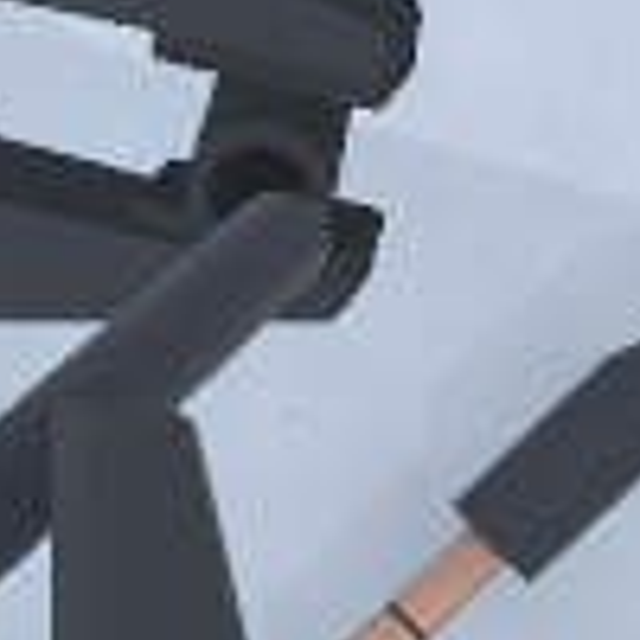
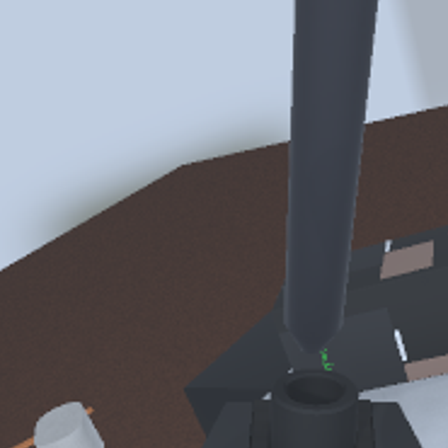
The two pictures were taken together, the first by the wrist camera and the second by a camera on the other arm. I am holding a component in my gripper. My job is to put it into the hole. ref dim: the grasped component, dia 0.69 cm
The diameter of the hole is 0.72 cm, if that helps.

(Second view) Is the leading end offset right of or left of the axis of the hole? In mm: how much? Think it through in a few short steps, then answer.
Leading end at (311, 345), hole at (314, 388)
Gap along the axis ≈ 4.0 mm
Pushed straight in, it lands at (310, 374)
Its miss has a component of 4.6 px left
Scale that way ≈ 8.11 px/mm
Offset = 4.6 / 8.11 = 0.6 mm
Answer: 0.6 mm left
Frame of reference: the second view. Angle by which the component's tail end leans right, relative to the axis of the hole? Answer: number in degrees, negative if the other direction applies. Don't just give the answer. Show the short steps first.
Leading end at (311, 345)
30 mm back along its center line: (328, 107)
If it were straight, that would be at (319, 78)
The difference has a component of 10.2 px right
At about 10.36 px/mm, that's 10.2 / 10.36 = 1.0 mm
Its tail end leans asin(1.0 / 30) = 2° that way, so its leading end points left
Answer: 2
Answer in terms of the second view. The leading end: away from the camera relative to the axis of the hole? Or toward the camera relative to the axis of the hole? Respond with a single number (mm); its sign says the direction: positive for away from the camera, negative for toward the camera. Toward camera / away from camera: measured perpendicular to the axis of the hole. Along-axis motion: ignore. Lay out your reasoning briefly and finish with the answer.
The second view: leading end at (311, 345), hole at (314, 388)
The first view: leading end at (303, 219), hole at (258, 196)
Let g be the gap along the axis, d the offset away from the second view's camera, and s the offset to the right in the second view
s ≈ -0.6 mm
In the second view it looks 5.2 mm out along the axis: 0.87 g + 0.5 d = 5.2
In the first view it looks 3.4 mm across the axis (right is positive): 1.0 d + 0.04 s = 3.4
Solving: g = 4.0 mm, d = 3.4 mm
Answer: 3.4
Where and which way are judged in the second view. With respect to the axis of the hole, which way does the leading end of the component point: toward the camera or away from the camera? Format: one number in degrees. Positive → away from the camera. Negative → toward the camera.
17
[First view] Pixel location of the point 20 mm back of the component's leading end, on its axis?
(192, 320)
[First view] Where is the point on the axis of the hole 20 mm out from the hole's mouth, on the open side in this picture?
(231, 306)
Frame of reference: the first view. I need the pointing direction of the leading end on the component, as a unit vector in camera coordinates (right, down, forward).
[0.42, -0.39, 0.82]
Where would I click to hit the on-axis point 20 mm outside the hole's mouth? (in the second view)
(320, 226)
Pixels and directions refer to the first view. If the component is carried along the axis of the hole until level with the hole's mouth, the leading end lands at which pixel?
(308, 198)
